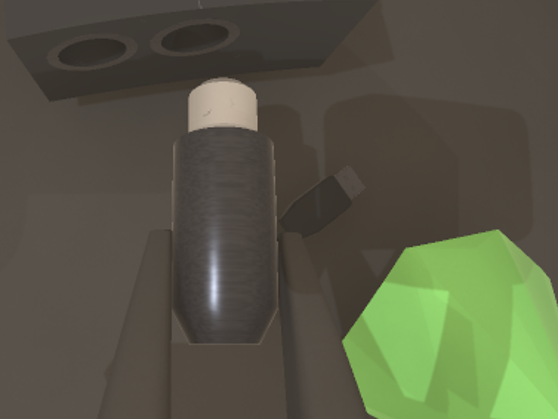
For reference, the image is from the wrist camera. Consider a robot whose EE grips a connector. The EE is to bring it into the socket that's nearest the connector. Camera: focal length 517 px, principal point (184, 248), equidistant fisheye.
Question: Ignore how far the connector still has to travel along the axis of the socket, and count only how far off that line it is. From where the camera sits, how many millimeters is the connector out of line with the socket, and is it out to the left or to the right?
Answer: 4 mm, to the right

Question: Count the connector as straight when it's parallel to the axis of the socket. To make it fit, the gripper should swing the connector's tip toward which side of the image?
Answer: Left

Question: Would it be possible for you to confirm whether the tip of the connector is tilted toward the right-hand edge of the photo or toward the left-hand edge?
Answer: It is tilted toward the right-hand edge.

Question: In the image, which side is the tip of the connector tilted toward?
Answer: Right

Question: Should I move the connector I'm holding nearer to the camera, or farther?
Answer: I should move it nearer.

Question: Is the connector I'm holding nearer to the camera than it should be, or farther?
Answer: It's farther than it should be.

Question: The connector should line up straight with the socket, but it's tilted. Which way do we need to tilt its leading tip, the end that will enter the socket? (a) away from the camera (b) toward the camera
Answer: b

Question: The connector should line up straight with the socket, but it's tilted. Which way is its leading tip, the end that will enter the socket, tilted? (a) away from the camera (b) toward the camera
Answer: a

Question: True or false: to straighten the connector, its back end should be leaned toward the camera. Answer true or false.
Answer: false
